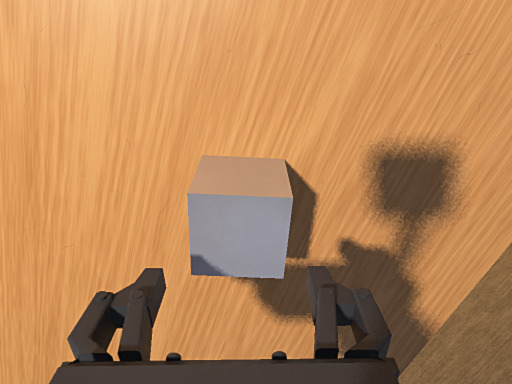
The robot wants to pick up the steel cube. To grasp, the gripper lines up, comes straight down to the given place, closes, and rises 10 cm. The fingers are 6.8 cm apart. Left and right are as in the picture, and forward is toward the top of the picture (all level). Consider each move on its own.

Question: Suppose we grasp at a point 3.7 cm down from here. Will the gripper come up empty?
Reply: No.

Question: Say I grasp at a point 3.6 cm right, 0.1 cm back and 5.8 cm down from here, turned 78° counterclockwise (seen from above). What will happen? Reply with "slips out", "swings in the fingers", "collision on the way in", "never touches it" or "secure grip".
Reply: slips out

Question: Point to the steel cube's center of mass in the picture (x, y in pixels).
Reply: (240, 213)

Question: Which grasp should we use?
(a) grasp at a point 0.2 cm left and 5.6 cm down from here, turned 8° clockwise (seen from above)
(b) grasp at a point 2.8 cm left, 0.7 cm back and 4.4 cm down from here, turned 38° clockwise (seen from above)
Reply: (a)

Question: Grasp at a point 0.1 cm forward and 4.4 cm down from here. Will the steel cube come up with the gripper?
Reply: Yes.

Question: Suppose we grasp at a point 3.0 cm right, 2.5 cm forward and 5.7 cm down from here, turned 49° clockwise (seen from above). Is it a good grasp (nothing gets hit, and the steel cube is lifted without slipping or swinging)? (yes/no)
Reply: no

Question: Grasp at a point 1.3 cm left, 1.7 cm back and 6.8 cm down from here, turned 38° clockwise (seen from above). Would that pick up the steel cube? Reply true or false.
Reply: false

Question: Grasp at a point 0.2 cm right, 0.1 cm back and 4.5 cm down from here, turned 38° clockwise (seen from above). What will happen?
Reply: A finger hits the steel cube on the way in.

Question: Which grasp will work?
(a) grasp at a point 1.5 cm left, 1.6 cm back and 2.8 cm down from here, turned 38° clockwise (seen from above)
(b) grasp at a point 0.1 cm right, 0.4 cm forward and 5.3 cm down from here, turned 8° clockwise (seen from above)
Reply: (b)

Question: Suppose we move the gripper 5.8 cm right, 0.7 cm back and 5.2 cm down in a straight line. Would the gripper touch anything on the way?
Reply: Yes.

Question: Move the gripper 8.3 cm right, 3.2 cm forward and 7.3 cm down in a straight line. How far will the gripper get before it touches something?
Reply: About 4.8 cm

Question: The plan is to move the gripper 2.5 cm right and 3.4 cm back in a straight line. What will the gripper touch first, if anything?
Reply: Nothing
